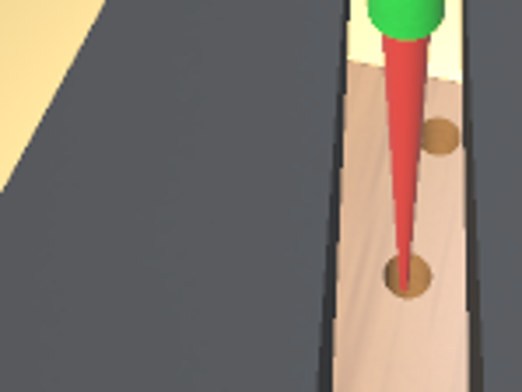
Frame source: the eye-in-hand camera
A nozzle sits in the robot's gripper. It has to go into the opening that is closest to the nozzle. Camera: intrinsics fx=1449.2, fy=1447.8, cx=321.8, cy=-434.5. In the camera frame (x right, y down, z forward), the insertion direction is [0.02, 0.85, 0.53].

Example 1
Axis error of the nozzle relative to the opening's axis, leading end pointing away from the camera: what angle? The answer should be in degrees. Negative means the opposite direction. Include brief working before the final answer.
Leading end at [403, 287]
50 mm back along its center line: [406, 14]
If it were straight, that would be at [407, 14]
The difference has a component of 0.1 px further from the camera
At about 7.45 px/mm, that's 0.1 / 7.45 = 0.0 mm
Its back end leans asin(0.0 / 50) = 0° that way
Answer: 0
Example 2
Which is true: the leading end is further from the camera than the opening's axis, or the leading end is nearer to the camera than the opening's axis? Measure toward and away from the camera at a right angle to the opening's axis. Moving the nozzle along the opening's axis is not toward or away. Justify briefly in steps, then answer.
Leading end at [403, 287], opening at [407, 275]
Gap along the axis ≈ 0.2 mm
Pushed straight in, it lands at [403, 288]
Its miss has a component of 12.6 px nearer to the camera
Scale that way ≈ 7.57 px/mm
Offset = 12.6 / 7.57 = 1.7 mm
Answer: nearer
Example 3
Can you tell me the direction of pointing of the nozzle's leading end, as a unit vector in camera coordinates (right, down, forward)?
[0.03, 0.85, 0.53]
